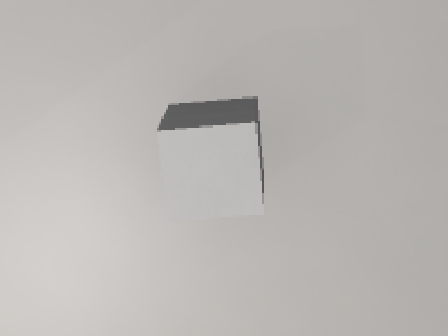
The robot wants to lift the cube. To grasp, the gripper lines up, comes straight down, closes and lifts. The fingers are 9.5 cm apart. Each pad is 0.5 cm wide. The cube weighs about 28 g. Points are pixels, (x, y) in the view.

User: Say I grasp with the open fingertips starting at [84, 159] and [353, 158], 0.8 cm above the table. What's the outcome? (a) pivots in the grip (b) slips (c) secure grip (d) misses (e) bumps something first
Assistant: c
